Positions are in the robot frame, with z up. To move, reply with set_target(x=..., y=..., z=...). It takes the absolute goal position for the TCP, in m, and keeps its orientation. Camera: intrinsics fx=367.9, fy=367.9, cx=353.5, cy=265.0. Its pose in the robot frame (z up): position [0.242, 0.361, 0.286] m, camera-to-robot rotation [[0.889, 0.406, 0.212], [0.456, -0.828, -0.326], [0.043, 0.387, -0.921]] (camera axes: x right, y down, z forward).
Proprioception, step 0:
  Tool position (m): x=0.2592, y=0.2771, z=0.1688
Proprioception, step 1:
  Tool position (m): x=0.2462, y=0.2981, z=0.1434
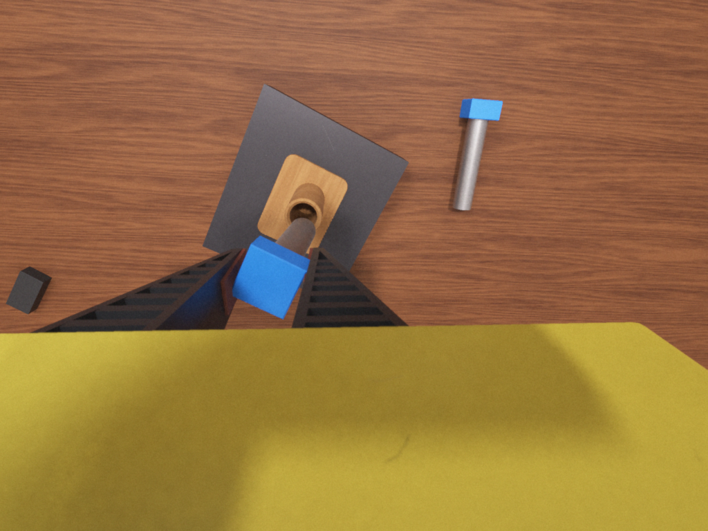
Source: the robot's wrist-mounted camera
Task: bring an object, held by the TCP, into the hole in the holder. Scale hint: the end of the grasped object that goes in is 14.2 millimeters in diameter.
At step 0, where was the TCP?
x=0.2592, y=0.2771, z=0.1688
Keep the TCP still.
set_target(x=0.2462, y=0.2981, z=0.1434)
